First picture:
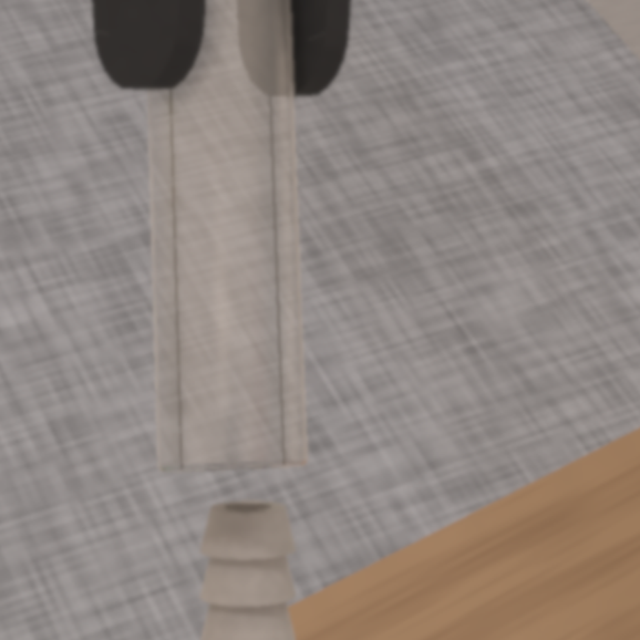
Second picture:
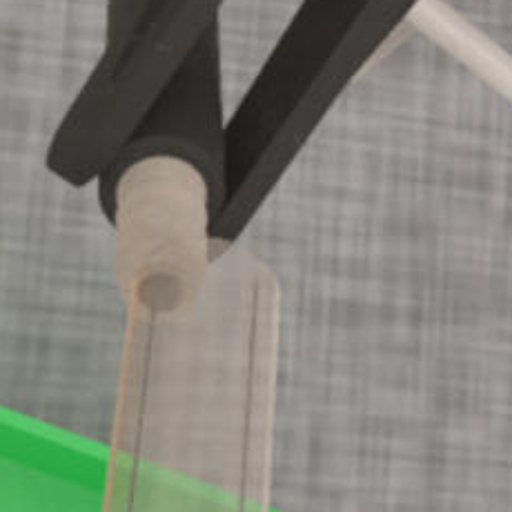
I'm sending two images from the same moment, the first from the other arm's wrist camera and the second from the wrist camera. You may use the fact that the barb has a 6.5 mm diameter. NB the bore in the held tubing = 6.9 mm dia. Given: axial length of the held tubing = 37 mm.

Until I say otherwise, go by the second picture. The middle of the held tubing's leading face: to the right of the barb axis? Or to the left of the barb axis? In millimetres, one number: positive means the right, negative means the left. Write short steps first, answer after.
Leading end at (206, 290), barb at (160, 292)
Gap along the axis ≈ 3.1 mm
Pushed straight on, it lands at (205, 264)
Its miss has a component of 45.2 px to the right
Scale that way ≈ 14.82 px/mm
Offset = 45.2 / 14.82 = 3.0 mm
Answer: 3.0
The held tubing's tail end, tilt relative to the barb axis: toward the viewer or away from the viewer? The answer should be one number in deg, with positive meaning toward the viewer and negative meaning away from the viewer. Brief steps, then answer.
Leading end at (206, 290)
10 mm back along its center line: (196, 399)
If it were straight, that would be at (208, 380)
The difference has a component of 19.8 px away from the viewer
At about 13.03 px/mm, that's 19.8 / 13.03 = 1.5 mm
Its tail end leans asin(1.5 / 10) = 9° that way, so its leading end points toward the viewer
Answer: -9
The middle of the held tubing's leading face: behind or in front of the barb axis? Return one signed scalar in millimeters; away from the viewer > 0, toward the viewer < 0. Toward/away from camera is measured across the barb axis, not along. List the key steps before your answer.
The second picture: leading end at (206, 290), barb at (160, 292)
The first picture: leading end at (233, 468), barb at (248, 506)
Let g be the gap along the axis, d the offset away from the second picture's camera, and s the offset to the right in the second picture
s ≈ 3.0 mm
In the second picture it looks -0.2 mm out along the axis: 0.56 g + 0.83 d - 0.01 s = -0.2
In the first picture it looks 2.5 mm out along the axis: 0.99 g + 0.13 d - 0.1 s = 2.5
Solving: g = 3.1 mm, d = -2.3 mm
Answer: -2.3
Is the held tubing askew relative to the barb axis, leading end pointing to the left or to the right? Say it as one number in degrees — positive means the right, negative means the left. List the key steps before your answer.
Leading end at (206, 290)
10 mm back along its center line: (196, 399)
If it were straight, that would be at (208, 380)
The difference has a component of 12.3 px to the left
At about 16.0 px/mm, that's 12.3 / 16.0 = 0.8 mm
Its tail end leans asin(0.8 / 10) = 5° that way, so its leading end points to the right
Answer: 5
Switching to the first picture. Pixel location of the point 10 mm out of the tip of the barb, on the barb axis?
(248, 359)
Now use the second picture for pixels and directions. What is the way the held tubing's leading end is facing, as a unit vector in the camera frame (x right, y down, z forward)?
[0.00, -0.57, 0.82]
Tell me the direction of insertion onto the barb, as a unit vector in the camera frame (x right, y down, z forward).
[-0.08, -0.44, 0.90]
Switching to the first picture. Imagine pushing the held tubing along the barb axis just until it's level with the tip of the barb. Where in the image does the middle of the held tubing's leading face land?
(233, 515)
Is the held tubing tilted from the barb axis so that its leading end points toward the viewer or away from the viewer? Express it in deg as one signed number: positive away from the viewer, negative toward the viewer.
-10
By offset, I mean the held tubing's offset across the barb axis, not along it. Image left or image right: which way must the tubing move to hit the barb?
Image right
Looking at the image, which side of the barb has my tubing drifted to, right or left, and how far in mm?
Left, 1.0 mm
